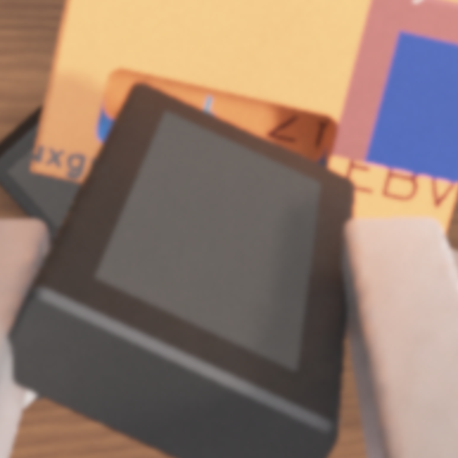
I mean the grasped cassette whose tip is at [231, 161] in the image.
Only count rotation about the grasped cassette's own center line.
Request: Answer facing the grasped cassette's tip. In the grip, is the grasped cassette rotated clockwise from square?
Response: No
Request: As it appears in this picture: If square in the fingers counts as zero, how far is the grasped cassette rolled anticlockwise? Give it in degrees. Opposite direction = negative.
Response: -24.4
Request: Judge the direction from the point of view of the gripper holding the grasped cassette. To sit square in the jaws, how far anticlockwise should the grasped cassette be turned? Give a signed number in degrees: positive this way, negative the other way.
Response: +24.4
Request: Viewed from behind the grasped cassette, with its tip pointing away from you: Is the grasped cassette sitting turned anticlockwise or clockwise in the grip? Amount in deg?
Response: 24.4° clockwise
